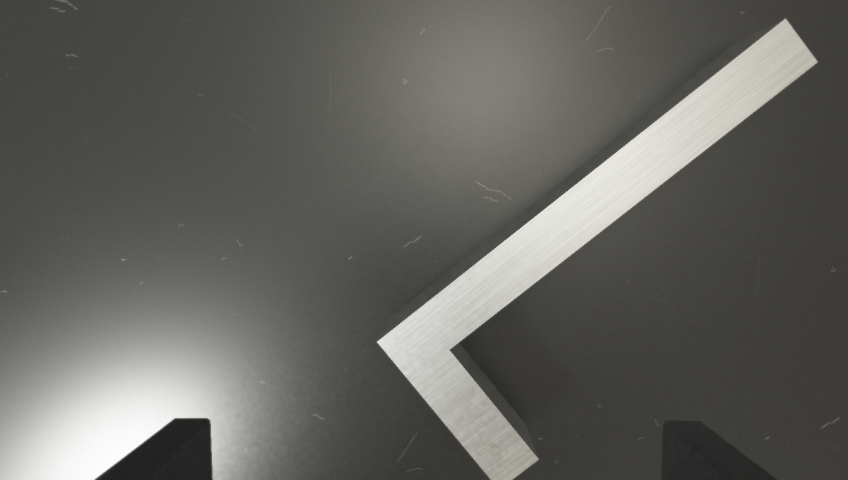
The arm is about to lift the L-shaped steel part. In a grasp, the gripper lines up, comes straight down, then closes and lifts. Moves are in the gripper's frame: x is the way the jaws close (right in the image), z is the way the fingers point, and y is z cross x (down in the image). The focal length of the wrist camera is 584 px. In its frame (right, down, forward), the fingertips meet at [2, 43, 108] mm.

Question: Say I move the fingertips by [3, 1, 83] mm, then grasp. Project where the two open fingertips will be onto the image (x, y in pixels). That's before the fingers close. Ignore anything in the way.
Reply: [317, 351] and [572, 351]

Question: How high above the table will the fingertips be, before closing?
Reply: 15 mm

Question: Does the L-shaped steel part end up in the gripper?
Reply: Yes.

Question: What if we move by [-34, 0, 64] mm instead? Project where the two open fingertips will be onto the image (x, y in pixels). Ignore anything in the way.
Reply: [179, 363] and [459, 365]
